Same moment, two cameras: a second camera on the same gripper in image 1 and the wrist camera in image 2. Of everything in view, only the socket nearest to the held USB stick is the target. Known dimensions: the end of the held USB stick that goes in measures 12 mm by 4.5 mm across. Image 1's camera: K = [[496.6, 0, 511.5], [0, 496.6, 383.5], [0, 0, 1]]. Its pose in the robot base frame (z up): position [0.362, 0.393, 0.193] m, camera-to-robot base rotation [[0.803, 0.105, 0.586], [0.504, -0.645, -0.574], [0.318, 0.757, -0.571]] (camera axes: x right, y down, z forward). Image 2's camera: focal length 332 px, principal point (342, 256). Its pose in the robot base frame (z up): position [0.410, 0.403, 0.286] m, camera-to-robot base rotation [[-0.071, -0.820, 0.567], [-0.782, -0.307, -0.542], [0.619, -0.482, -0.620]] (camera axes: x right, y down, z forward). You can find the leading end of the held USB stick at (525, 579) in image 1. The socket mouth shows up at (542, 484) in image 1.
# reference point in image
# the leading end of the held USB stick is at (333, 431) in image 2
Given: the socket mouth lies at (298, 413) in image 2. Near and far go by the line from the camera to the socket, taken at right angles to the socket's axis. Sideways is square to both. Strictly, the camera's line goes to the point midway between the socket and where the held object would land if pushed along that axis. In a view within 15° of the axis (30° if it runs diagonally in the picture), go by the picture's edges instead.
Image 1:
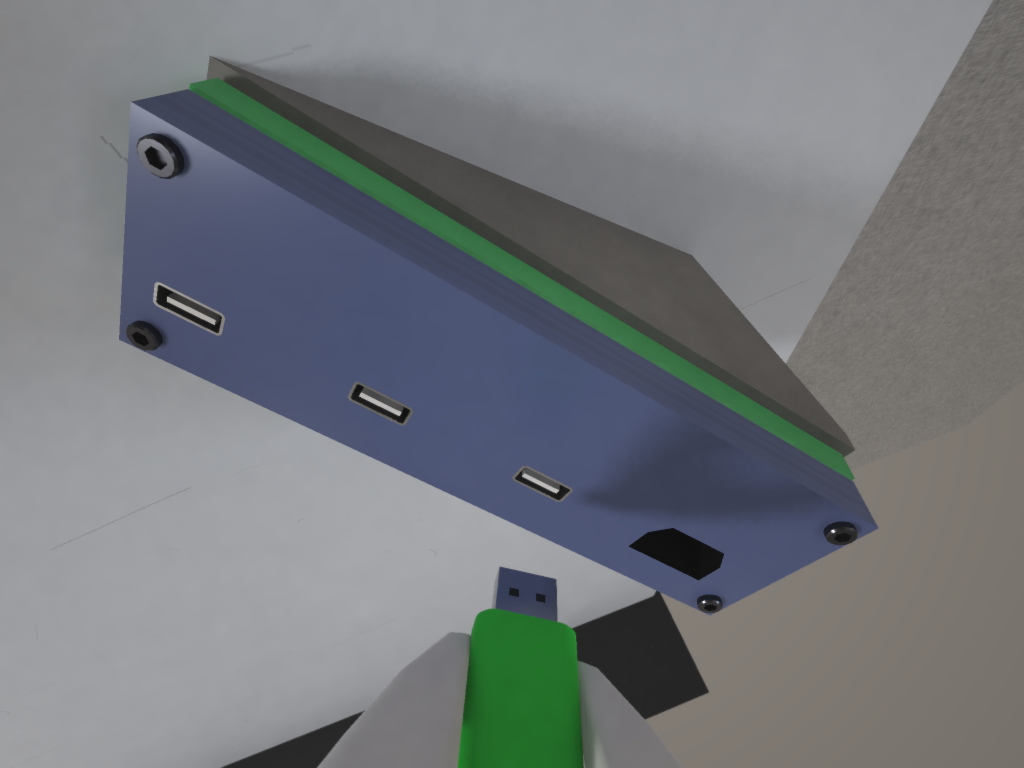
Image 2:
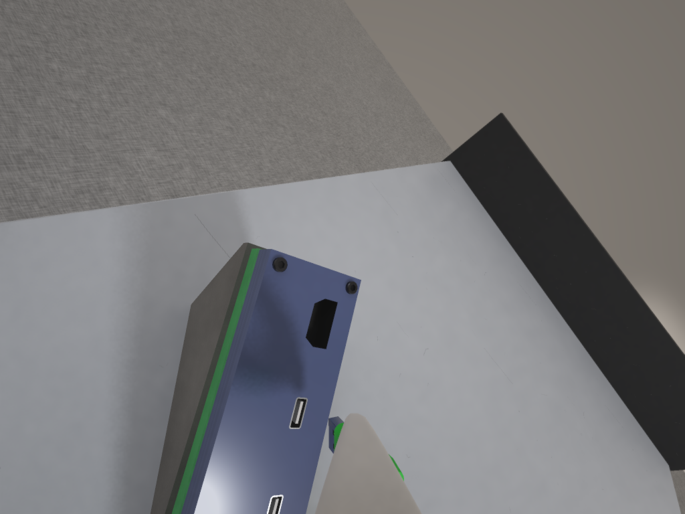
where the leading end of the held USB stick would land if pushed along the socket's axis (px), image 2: (307, 411)
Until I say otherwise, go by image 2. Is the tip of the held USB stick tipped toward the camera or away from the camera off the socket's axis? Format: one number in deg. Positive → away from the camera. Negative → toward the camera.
9
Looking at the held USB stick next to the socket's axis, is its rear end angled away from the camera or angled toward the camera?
toward
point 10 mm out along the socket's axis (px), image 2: (309, 421)
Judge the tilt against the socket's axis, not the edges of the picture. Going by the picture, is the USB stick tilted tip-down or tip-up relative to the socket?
tip-up
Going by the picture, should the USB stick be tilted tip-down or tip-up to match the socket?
tip-down
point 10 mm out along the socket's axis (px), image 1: (538, 519)
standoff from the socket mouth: 21.9 mm
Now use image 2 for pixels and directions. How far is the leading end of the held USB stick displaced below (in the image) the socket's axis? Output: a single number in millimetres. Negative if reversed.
-2.7
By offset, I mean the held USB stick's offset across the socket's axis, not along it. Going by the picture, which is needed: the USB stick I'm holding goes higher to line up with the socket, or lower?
lower
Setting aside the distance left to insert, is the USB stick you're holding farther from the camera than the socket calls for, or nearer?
Farther
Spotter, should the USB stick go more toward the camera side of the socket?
Yes
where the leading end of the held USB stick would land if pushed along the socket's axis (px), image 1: (535, 495)
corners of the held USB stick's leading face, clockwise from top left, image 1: (499, 565), (557, 578), (551, 593), (494, 580)
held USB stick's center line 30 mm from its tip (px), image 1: (518, 739)
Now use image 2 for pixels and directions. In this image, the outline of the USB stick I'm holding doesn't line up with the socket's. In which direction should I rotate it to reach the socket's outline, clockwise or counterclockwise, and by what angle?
Clockwise, 17°.
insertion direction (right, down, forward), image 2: [-0.58, 0.01, 0.82]
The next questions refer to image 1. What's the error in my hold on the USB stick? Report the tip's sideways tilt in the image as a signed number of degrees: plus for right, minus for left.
-3°
